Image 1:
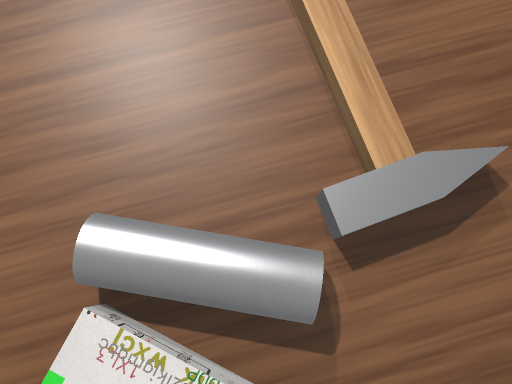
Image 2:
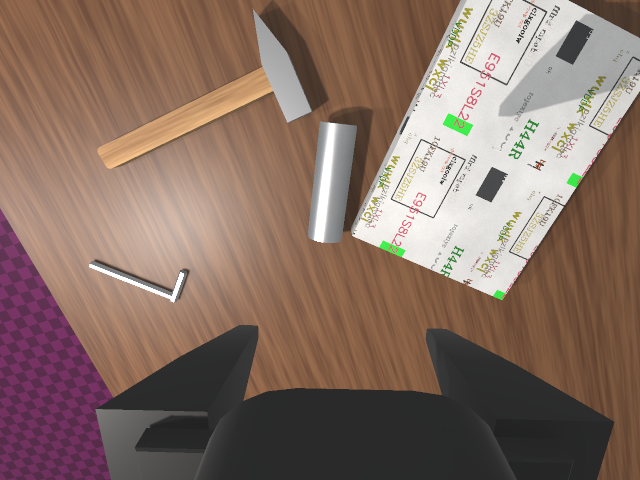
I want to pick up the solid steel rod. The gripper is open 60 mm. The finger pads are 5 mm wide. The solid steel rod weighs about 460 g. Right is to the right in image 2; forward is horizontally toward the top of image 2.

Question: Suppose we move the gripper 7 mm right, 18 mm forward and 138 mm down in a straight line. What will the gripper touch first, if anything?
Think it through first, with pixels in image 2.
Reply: Path of the gripper's tip: (341, 332) to (346, 202)
Height above the table: 197 mm to 59 mm
Nothing is in the way.
Answer: Nothing
